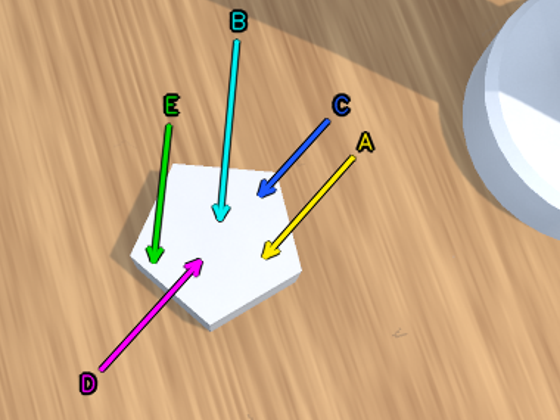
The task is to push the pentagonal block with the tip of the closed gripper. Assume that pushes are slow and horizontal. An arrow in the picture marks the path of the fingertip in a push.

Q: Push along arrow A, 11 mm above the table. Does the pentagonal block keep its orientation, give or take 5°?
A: No
